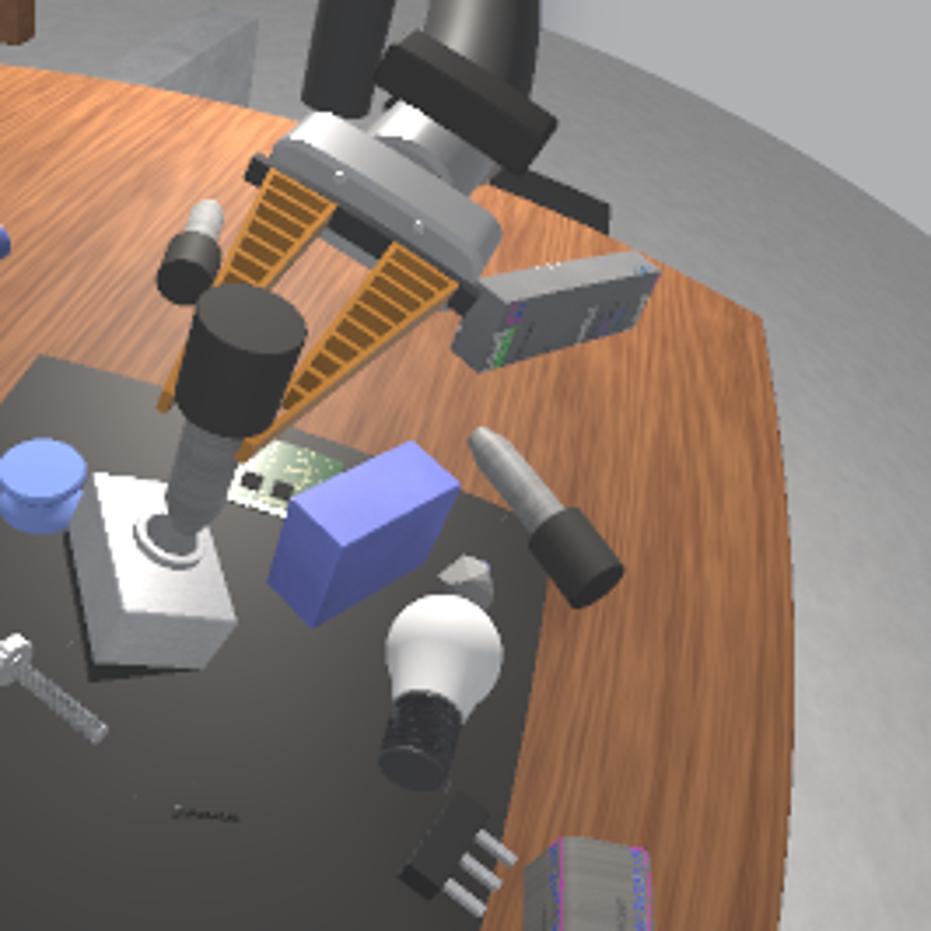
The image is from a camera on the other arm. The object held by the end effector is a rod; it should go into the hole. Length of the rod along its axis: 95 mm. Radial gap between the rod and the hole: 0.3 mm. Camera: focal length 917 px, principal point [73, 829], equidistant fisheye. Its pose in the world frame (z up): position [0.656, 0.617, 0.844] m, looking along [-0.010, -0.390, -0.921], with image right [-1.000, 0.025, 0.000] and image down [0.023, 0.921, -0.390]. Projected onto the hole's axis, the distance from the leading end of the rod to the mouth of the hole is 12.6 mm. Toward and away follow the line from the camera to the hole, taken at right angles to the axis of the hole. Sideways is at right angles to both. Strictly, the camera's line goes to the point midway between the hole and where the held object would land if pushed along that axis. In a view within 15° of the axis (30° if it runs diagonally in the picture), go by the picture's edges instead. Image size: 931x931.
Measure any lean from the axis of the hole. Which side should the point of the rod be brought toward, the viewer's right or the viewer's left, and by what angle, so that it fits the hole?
The viewer's left, 8°
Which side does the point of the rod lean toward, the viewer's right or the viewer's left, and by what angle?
The viewer's right, 8°
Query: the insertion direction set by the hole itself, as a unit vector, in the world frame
[0.30, 0.04, -0.95]
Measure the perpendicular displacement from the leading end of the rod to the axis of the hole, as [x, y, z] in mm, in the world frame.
[0.1, -5.0, -0.2]
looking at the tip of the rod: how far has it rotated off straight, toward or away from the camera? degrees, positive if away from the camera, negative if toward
+12°
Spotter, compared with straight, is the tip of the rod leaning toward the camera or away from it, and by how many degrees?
Away from the camera, 12°
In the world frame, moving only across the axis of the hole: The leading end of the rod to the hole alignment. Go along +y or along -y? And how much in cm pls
0.50 cm -y
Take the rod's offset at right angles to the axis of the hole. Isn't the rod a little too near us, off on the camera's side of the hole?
Yes
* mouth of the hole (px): [172, 534]
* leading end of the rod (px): [187, 521]
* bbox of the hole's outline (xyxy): [145, 513, 198, 556]
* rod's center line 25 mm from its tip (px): [201, 476]
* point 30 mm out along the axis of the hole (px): [205, 477]
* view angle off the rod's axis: 39 degrees
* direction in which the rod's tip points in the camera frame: [-0.08, 0.31, 0.95]
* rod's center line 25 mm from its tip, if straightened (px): [216, 471]
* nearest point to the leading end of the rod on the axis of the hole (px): [185, 511]
